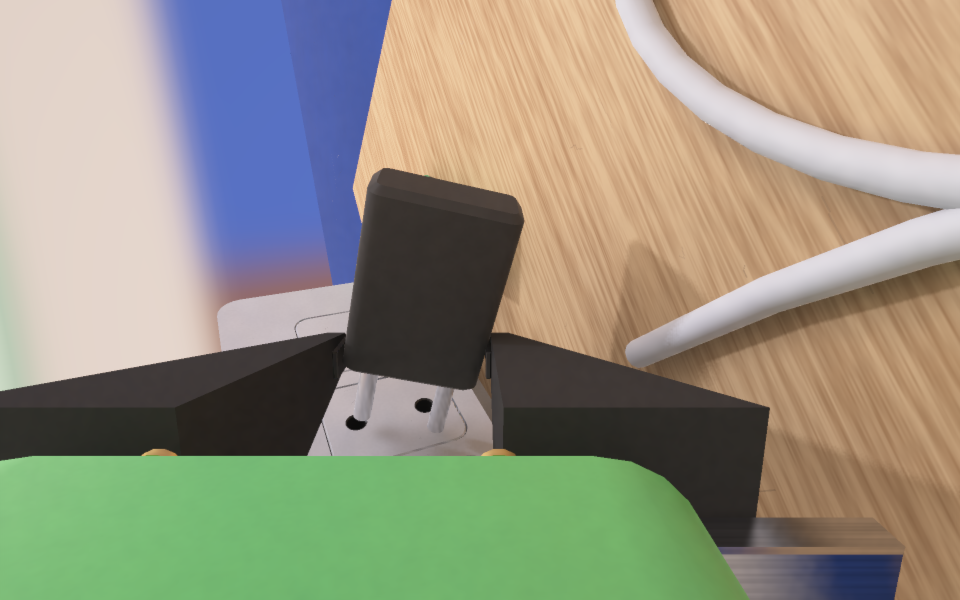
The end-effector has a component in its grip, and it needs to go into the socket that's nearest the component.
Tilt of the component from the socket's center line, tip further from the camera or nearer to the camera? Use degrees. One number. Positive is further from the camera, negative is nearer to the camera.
-4
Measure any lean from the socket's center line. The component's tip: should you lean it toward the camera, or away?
away
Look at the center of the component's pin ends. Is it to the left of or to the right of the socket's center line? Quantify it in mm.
1.9 mm right
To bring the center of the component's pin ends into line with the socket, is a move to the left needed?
Yes
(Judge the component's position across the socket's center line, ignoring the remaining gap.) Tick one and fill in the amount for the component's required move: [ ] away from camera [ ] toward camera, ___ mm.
Away from camera, 6.4 mm
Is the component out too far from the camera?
No
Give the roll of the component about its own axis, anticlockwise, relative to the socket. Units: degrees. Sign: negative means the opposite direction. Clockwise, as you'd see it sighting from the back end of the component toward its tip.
-24
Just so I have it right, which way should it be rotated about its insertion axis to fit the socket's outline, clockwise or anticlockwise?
Anticlockwise
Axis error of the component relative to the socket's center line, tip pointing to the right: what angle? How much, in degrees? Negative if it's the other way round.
-8
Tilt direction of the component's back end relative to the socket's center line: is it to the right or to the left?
Right
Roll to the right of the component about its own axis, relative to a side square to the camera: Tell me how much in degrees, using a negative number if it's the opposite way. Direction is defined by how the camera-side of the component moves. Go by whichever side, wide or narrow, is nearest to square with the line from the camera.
+2
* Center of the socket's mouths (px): (391, 413)
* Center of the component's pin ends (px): (398, 422)
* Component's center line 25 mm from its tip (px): (415, 344)
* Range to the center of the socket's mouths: 15.7 cm
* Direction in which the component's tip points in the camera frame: [-0.23, 0.84, 0.49]
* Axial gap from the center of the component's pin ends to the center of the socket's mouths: 3.4 mm
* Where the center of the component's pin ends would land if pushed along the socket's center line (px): (398, 431)
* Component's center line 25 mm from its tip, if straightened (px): (400, 347)
